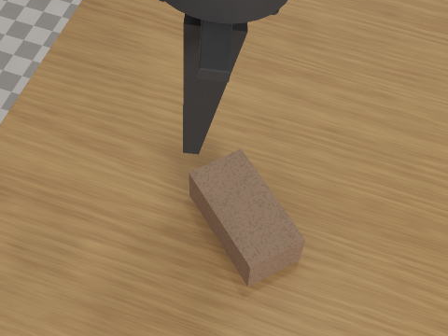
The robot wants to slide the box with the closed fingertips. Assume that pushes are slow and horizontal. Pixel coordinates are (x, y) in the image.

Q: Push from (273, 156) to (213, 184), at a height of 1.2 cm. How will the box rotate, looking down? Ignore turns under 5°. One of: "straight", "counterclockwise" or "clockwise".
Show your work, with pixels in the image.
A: In the image, it goes mostly left.
The center of mass is at (244, 216).
The push's line passes above the center of mass.
Pushing left, above the center of mass, turns it counterclockwise.
Answer: counterclockwise
